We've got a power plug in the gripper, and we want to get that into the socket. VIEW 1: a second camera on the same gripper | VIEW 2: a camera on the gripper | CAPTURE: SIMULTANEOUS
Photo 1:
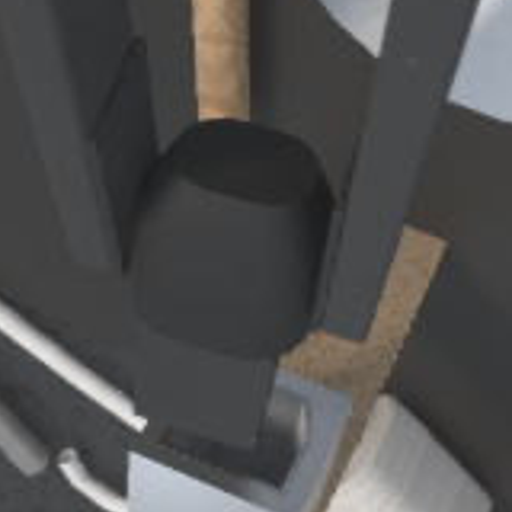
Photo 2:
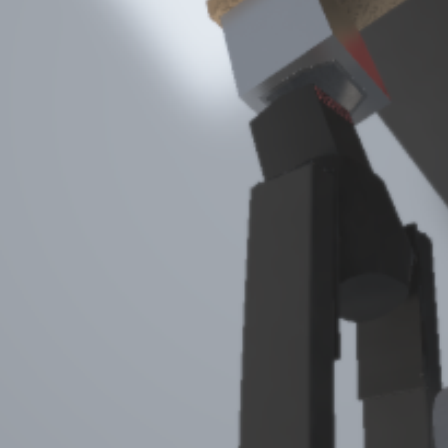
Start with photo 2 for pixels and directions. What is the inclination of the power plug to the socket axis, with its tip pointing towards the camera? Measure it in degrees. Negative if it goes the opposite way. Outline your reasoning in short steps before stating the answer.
Tip at (302, 118)
30 mm back along its center line: (353, 262)
If it were straight, that would be at (351, 262)
The difference has a component of 0.4 px away from the camera
At about 3.82 px/mm, that's 0.4 / 3.82 = 0.1 mm
Its tail end leans asin(0.1 / 30) = 0° that way
=> 0
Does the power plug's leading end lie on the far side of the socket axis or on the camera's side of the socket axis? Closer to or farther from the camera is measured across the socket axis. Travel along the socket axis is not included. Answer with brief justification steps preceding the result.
Photo 2: tip at (302, 118), socket at (318, 100)
Photo 1: tip at (208, 392), socket at (245, 424)
Let g be the gap along the axis, d the offset away from photo 2's camera, and s the offset to the right in photo 2
s ≈ -3.5 mm
In photo 2 it looks 1.9 mm out along the axis: 0.7 g + 0.71 d + 0.01 s = 1.9
In photo 1 it looks 2.7 mm out along the axis: 0.56 g - 0.45 d + 0.69 s = 2.7
Solving: g = 6.3 mm, d = -3.5 mm
=> Camera's side
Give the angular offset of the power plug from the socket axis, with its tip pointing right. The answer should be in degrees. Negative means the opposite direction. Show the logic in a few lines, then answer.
Tip at (302, 118)
30 mm back along its center line: (353, 262)
If it were straight, that would be at (351, 262)
The difference has a component of 1.2 px right
At about 7.08 px/mm, that's 1.2 / 7.08 = 0.2 mm
Its tail end leans asin(0.2 / 30) = 0° that way
=> 0
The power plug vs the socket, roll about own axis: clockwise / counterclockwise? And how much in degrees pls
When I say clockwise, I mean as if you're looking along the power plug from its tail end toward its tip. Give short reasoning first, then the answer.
Across its tip, its midline runs from (276, 139) to (330, 96)
Matched to the socket, that would run from (273, 137) to (332, 98)
So it's rolled about 7° counterclockwise
=> 7° counterclockwise
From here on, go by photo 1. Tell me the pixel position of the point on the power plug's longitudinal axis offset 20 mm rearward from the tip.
(226, 278)
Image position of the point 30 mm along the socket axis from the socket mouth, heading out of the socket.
(279, 257)
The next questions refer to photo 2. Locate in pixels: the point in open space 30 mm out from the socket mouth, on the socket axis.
(366, 232)
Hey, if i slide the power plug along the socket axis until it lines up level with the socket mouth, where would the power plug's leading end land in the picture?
(294, 92)
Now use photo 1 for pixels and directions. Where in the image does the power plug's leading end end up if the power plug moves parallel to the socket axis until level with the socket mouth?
(203, 422)
